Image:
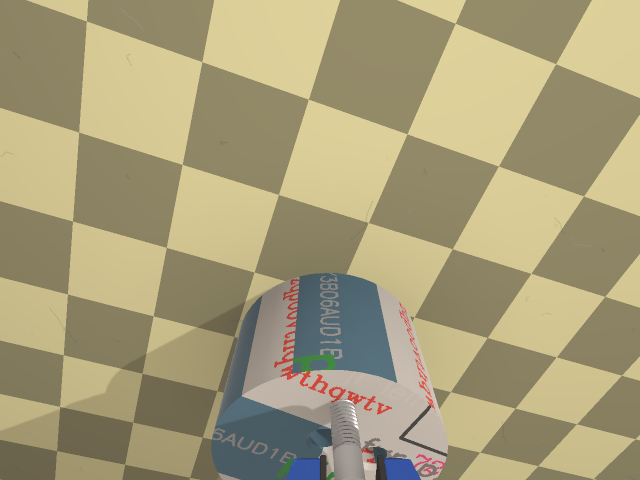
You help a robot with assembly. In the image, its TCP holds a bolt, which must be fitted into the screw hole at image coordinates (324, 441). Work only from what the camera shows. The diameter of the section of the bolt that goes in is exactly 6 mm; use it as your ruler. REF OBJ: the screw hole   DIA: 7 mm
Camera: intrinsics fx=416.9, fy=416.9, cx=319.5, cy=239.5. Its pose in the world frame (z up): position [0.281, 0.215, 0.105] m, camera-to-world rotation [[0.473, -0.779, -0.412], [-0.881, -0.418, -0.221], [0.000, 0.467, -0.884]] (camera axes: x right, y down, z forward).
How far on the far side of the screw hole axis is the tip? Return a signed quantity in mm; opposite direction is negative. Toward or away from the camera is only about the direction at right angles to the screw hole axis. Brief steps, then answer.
Tip at [342, 407], screw hole at [324, 441]
Gap along the axis ≈ 0.2 mm
Pushed straight in, it lands at [342, 406]
Its miss has a component of 34.4 px towards the camera
Scale that way ≈ 2.9 px/mm
Offset = 34.4 / 2.9 = 11.9 mm
So: -11.9
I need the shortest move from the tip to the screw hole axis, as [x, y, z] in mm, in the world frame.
[-12.5, -2.1, 0.0]
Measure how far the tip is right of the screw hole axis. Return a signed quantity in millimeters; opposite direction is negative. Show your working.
Tip at [342, 407], screw hole at [324, 441]
Gap along the axis ≈ 0.2 mm
Pushed straight in, it lands at [342, 406]
Its miss has a component of 19.2 px right
Scale that way ≈ 4.28 px/mm
Offset = 19.2 / 4.28 = 4.5 mm
So: 4.5
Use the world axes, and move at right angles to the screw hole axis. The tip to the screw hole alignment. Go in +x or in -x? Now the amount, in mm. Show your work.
Move right ≈ -4.5 mm, along [0.51, -0.86, 0.00]
Move away from the camera ≈ 11.9 mm, along [-0.86, -0.51, 0.00]
x: -4.5 × 0.51 + 11.9 × -0.86 = -12.5 mm
So: 12.5 mm -x
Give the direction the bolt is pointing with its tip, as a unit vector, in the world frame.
[-0.03, 0.02, -1.00]
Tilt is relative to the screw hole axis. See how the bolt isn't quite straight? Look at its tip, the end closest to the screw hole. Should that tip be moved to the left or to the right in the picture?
Right
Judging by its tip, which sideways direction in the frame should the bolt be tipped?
Right
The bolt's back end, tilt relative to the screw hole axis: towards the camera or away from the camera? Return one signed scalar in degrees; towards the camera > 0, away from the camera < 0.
1
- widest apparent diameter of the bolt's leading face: 25 px
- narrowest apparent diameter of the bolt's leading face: 18 px
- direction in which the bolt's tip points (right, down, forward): [-0.03, -0.46, 0.89]
